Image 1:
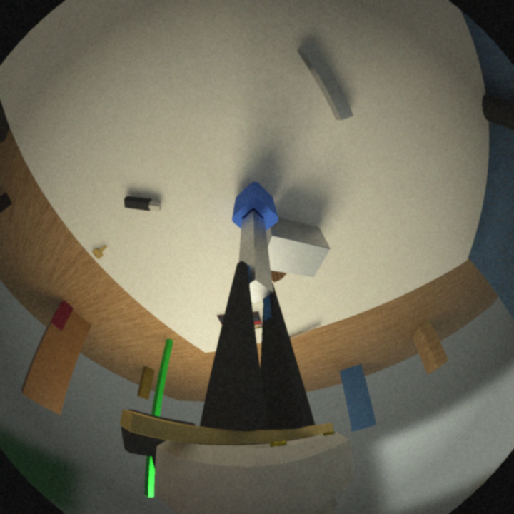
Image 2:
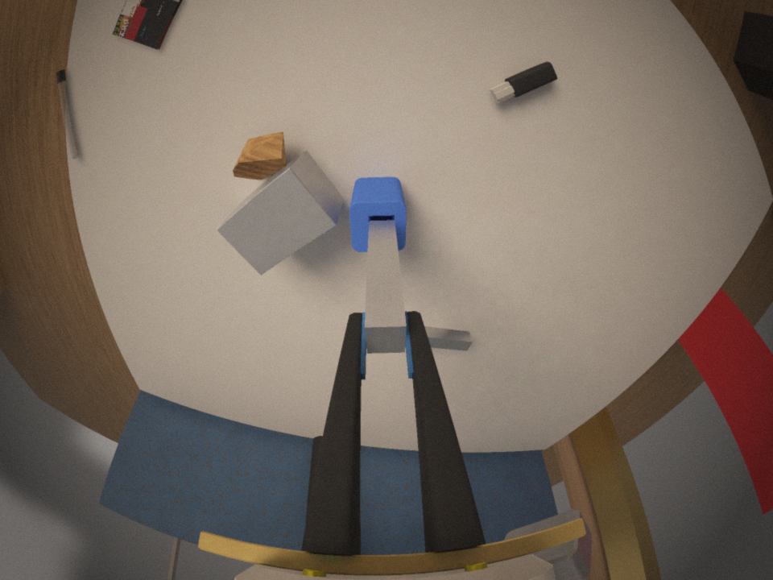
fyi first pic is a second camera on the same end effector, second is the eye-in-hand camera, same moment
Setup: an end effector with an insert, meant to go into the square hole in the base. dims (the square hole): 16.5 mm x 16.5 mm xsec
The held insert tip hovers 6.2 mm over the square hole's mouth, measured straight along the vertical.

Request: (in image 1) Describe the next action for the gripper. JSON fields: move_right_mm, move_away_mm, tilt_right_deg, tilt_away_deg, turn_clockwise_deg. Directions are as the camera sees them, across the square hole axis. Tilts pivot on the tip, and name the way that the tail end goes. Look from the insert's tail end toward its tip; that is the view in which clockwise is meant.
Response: {"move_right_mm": -0.1, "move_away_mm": 0.0, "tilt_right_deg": 0, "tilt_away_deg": 0, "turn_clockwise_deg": 0}
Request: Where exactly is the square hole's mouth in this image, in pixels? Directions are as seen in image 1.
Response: (253, 217)
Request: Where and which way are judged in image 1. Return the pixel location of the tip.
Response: (253, 220)
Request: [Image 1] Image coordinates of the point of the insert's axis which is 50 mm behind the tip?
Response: (253, 251)
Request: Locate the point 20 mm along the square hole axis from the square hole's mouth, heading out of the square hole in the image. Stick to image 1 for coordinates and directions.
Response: (253, 227)
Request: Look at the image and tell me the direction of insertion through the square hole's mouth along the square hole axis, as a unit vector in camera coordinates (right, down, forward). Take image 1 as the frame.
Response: [-0.03, -0.63, 0.77]
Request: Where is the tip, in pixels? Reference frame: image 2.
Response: (382, 231)
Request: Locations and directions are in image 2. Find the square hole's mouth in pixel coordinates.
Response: (382, 227)
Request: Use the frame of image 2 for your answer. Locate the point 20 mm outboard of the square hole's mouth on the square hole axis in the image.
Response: (382, 242)
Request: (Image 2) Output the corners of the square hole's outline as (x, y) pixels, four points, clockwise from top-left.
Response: (369, 216), (394, 215), (394, 237), (370, 238)
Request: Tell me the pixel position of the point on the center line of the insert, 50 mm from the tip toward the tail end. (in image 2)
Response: (383, 278)
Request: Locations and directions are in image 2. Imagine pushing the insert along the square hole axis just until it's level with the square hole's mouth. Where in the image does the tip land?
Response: (381, 227)
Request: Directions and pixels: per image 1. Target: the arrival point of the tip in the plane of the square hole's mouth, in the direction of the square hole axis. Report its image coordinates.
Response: (253, 217)
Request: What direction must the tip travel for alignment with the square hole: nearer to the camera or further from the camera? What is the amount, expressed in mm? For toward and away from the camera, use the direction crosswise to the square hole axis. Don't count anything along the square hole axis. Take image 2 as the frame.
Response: 0 mm
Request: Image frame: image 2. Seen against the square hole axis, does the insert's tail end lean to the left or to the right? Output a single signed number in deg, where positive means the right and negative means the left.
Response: 0
